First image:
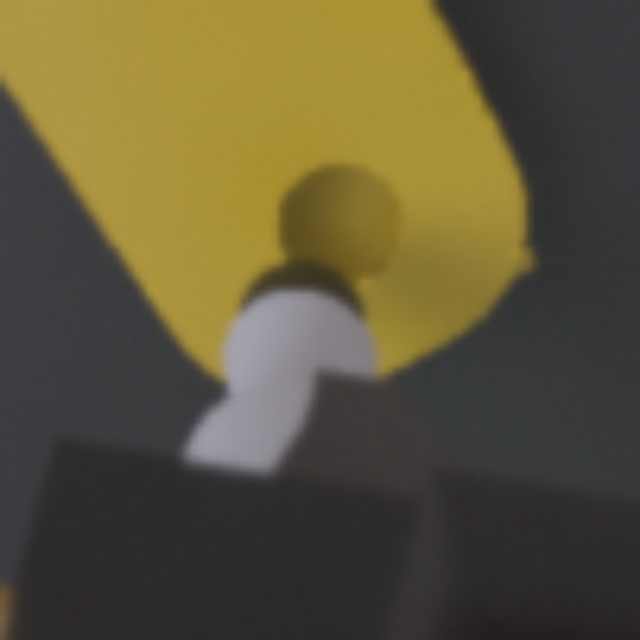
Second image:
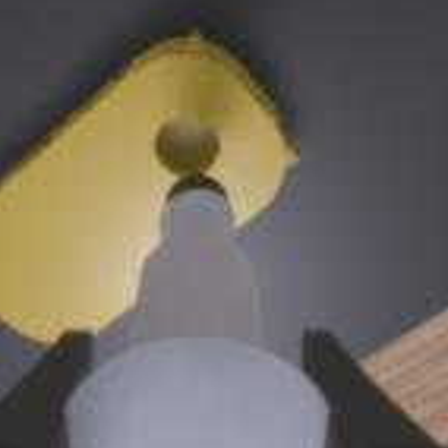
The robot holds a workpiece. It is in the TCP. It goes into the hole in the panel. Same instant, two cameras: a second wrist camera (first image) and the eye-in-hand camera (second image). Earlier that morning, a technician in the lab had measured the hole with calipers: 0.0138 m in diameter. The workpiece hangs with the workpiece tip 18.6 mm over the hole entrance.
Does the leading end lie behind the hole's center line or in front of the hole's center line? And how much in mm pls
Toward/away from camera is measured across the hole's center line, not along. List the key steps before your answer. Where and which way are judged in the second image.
The second image: leading end at (197, 201), hole at (186, 147)
The first image: leading end at (301, 314), hole at (341, 227)
Let g be the gap along the axis, d the offset away from the second image's camera, and s the offset to the right in the second image
s ≈ 3.7 mm
In the second image it looks 9.9 mm out along the axis: 0.37 g + 0.93 d - 0.03 s = 9.9
In the first image it looks 8.0 mm out along the axis: 0.33 g - 0.39 d + 0.86 s = 8.0
Solving: g = 18.6 mm, d = 3.4 mm
Final answer: behind, 3.4 mm
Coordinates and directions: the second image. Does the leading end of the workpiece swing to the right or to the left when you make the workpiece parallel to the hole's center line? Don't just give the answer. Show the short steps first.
Leading end at (197, 201)
50 mm back along its center line: (197, 354)
If it were straight, that would be at (178, 354)
The difference has a component of 18.1 px to the right
At about 7.2 px/mm, that's 18.1 / 7.2 = 2.5 mm
Its tail end leans asin(2.5 / 50) = 3° that way, so its leading end points to the left
Final answer: right
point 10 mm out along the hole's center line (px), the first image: (344, 260)
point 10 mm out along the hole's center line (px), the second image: (183, 165)
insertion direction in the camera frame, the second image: [0.05, -0.49, 0.87]
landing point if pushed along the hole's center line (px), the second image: (201, 164)
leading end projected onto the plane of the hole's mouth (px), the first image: (299, 249)
